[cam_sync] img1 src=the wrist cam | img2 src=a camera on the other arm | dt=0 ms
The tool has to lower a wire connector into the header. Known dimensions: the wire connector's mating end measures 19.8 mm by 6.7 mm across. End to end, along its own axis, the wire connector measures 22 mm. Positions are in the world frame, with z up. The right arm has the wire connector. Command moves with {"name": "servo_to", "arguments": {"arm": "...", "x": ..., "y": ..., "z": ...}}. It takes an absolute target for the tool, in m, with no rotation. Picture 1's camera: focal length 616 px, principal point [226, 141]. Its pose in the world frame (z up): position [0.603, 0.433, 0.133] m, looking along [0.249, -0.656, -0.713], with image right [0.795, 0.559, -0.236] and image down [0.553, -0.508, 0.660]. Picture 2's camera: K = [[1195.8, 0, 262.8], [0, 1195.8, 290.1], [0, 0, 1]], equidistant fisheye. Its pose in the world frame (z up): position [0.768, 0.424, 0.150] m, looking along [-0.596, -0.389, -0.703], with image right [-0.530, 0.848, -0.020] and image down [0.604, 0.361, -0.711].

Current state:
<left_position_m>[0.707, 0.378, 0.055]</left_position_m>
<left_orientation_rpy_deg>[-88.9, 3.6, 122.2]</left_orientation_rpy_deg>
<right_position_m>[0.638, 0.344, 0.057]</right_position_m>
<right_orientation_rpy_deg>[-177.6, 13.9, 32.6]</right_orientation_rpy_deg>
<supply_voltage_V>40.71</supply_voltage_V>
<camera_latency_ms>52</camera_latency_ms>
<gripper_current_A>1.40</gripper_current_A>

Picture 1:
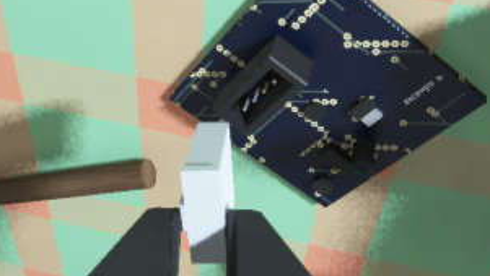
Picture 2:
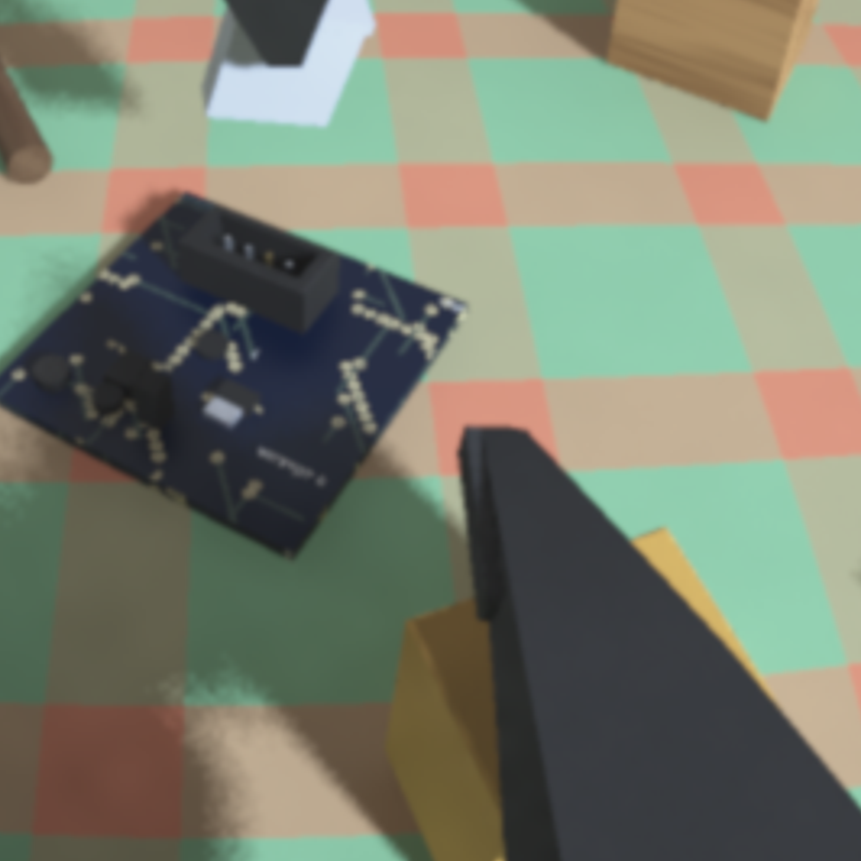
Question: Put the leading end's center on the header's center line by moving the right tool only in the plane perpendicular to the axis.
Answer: {"name": "servo_to", "arguments": {"arm": "right", "x": 0.642, "y": 0.345, "z": 0.057}}
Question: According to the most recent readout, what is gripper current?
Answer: 1.40 A
